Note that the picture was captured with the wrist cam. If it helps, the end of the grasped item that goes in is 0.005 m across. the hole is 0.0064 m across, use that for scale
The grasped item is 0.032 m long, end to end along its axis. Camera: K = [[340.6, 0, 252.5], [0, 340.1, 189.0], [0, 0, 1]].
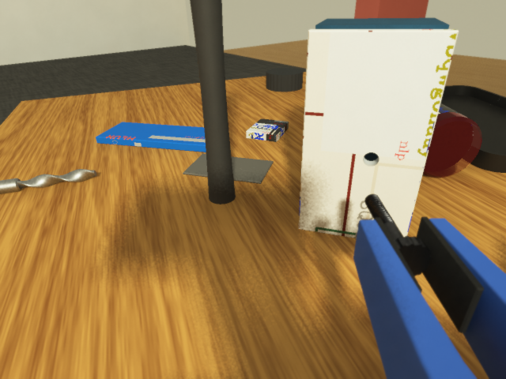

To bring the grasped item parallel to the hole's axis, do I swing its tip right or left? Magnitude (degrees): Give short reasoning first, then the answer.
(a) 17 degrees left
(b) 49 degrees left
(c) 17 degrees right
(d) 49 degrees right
Tip at (371, 199)
30 mm back along its center line: (406, 257)
If it were straight, that would be at (370, 255)
The difference has a component of 36.3 px right
At about 4.02 px/mm, that's 36.3 / 4.02 = 9.0 mm
Its rear end leans asin(9.0 / 30) = 17° that way, so its tip points left
So: c
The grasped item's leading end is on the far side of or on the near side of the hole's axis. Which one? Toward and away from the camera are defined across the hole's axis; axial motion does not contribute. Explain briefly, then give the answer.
Tip at (371, 199), hole at (371, 159)
Gap along the axis ≈ 30.3 mm
Pushed straight in, it lands at (372, 162)
Its miss has a component of 3.4 px to the far side
Scale that way ≈ 2.2 px/mm
Offset = 3.4 / 2.2 = 1.5 mm
So: far side
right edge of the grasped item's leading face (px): (378, 198)
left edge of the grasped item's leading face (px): (364, 200)
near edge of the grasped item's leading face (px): (371, 193)
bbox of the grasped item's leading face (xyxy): [364, 193, 378, 205]
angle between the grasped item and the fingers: 0 degrees
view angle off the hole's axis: 24 degrees
